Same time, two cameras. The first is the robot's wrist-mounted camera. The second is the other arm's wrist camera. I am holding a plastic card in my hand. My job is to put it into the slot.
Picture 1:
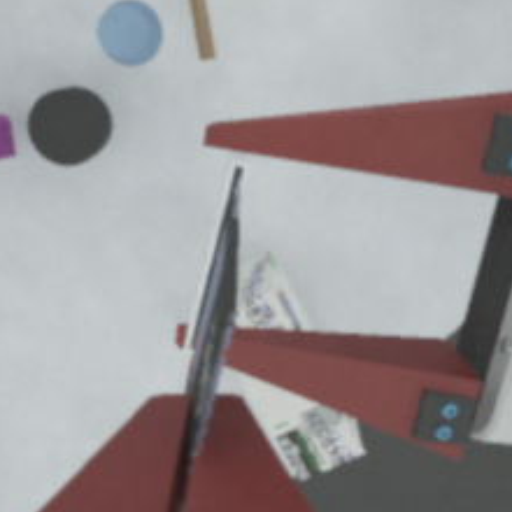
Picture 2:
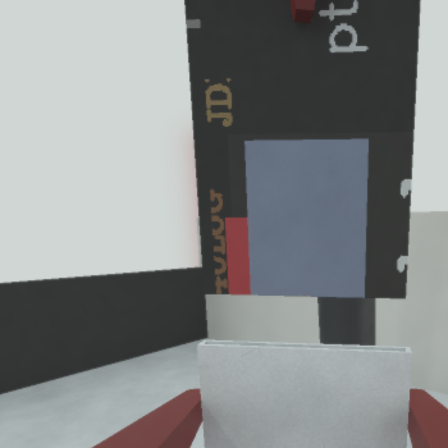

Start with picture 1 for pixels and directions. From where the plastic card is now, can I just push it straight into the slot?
Yes. It's lined up and straight, so push it straight in.
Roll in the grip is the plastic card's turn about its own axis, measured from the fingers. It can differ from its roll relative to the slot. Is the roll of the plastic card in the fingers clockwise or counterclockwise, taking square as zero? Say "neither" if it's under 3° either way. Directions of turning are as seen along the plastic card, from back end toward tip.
Clockwise
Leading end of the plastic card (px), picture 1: (213, 278)
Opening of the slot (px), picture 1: (215, 262)
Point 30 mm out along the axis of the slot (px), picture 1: (210, 301)
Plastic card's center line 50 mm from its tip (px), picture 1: (201, 368)
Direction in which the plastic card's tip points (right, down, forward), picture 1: [0.02, -0.27, 0.96]
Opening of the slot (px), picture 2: (303, 346)
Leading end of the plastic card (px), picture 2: (302, 296)
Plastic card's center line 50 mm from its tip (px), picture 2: (300, 88)
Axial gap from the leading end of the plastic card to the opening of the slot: 14 mm
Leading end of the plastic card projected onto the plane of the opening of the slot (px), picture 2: (303, 346)
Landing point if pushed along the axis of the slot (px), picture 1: (215, 262)
